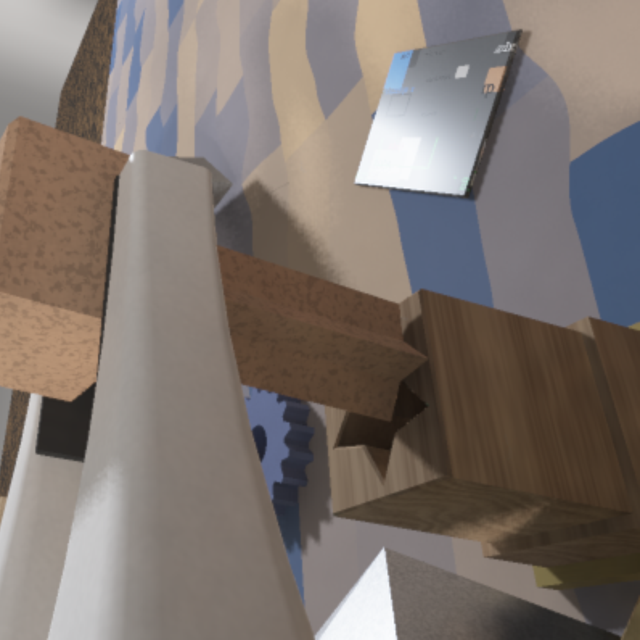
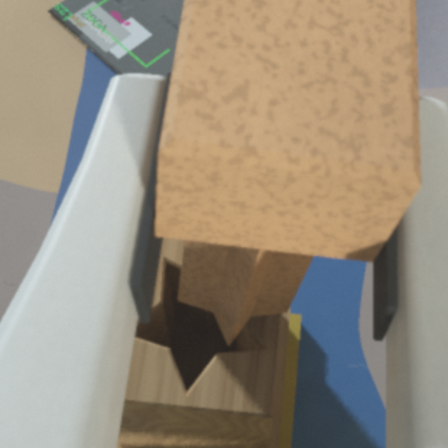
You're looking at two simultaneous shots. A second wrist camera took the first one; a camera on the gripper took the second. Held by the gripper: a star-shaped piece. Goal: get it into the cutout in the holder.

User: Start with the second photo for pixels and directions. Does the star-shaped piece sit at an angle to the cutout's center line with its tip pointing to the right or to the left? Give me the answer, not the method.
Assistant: left
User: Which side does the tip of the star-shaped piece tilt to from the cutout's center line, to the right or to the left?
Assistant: left
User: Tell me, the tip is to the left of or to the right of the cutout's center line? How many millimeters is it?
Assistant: right, 6 mm
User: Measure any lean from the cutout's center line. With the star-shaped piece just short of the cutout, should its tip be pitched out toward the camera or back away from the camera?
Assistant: Out toward the camera
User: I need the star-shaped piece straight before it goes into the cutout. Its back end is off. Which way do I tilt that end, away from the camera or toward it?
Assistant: Away from the camera.
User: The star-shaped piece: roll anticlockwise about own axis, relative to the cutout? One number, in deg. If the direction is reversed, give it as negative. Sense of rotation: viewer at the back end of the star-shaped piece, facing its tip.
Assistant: +1
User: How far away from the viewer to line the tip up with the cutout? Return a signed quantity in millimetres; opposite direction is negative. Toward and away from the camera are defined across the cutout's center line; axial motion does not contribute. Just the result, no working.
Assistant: -4
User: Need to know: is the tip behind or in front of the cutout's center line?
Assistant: behind
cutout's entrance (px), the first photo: x=374, y=405
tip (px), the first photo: x=386, y=364
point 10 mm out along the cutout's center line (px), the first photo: x=319, y=393
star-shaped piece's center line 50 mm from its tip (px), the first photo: x=92, y=280
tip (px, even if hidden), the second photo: x=233, y=291
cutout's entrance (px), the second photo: x=198, y=318
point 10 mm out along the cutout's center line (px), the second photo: x=195, y=295
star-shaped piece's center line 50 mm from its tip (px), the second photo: x=276, y=141
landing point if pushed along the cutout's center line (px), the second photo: x=233, y=293
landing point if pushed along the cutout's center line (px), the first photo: x=391, y=365
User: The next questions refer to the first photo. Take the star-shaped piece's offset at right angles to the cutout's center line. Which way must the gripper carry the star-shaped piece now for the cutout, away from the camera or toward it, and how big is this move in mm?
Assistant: Away from the camera, 2 mm.
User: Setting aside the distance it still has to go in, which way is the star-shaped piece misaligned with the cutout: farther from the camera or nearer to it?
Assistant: Nearer
